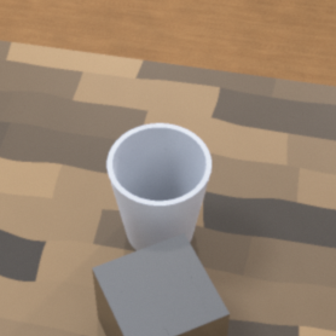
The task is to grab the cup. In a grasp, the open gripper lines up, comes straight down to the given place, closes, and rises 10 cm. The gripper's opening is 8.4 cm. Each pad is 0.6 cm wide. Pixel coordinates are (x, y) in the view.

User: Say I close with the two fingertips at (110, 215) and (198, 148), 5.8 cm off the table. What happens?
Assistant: It's held firmly, and lifts cleanly.
